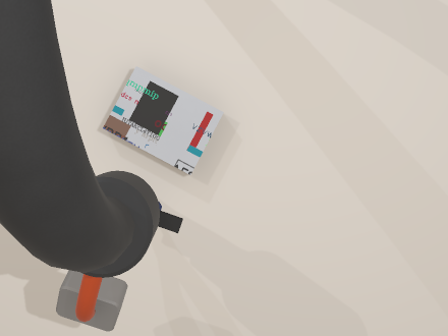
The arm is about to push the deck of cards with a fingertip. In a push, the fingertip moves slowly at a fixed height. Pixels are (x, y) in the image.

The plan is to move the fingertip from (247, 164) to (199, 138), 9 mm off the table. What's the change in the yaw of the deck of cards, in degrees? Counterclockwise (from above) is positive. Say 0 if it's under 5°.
0
